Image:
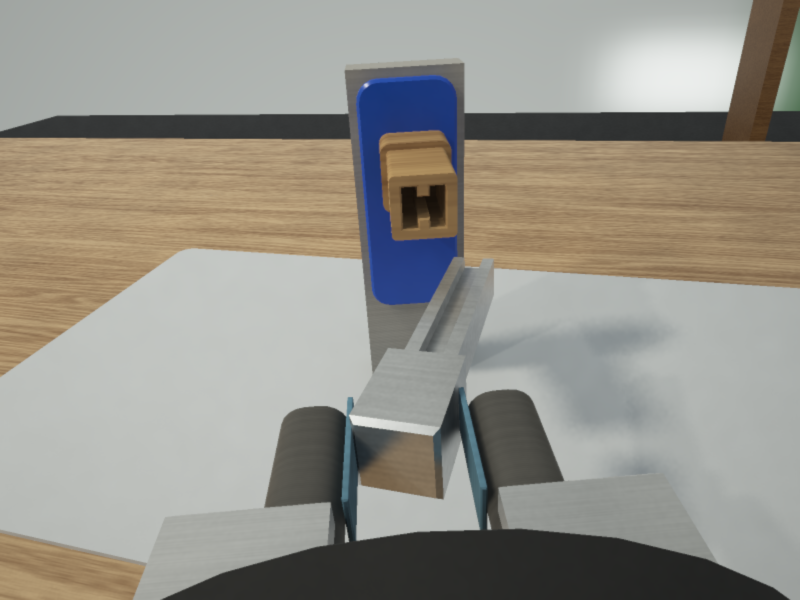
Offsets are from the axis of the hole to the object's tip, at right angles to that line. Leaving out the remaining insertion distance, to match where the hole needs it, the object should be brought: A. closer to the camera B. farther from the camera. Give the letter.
A
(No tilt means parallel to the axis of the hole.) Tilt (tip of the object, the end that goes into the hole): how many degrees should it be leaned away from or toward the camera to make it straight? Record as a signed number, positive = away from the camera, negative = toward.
-7°
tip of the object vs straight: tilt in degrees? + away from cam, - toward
+7°
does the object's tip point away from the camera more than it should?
yes
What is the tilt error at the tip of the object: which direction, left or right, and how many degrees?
Right, 18°
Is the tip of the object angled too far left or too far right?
Too far right
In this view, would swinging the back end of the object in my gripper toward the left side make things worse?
Yes
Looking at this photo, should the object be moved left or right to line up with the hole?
It should be moved left.
